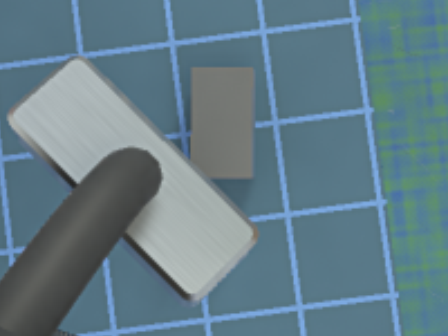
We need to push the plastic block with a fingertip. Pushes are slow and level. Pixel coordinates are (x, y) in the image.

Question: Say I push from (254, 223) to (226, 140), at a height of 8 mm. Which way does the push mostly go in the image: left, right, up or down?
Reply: up

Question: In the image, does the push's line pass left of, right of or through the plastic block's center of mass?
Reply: Through it

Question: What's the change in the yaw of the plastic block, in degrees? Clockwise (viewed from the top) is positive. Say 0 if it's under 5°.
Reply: 0
